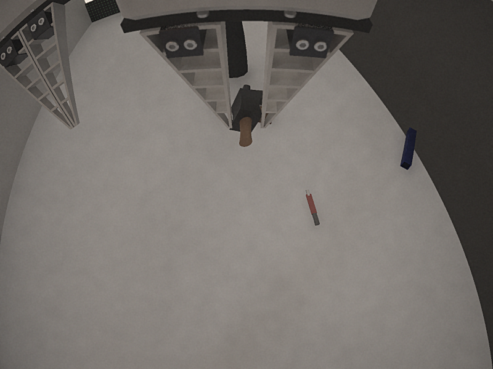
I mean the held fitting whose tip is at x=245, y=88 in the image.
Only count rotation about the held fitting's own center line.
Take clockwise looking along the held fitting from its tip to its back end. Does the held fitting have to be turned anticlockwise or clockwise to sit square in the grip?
clockwise
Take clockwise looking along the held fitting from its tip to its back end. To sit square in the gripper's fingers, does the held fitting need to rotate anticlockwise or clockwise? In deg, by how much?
clockwise, 19.0 degrees
